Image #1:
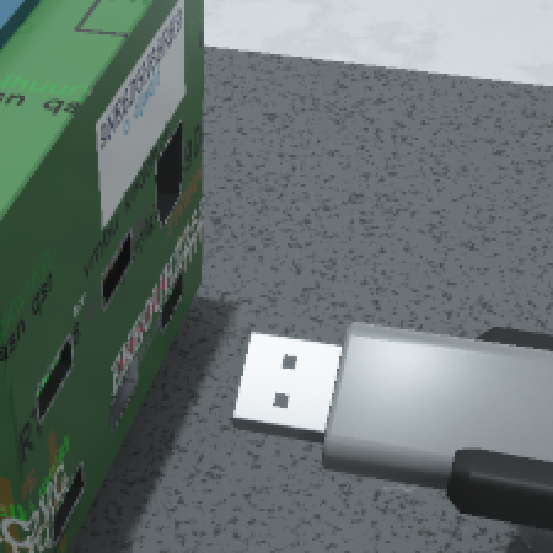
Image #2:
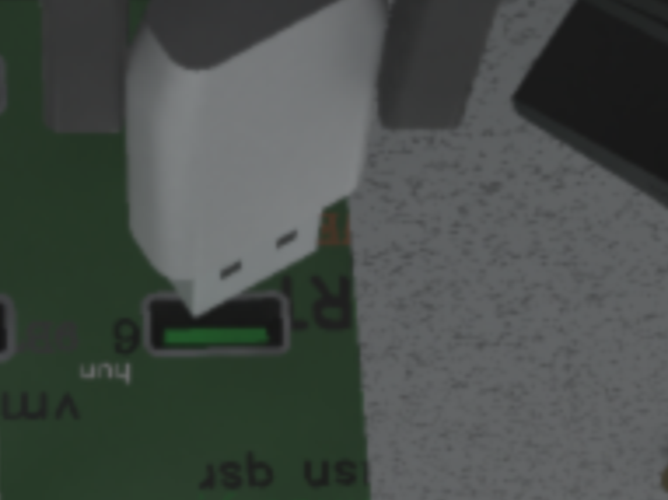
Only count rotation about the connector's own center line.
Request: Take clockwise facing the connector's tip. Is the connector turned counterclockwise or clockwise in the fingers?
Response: clockwise
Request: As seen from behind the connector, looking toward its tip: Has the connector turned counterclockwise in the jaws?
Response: yes
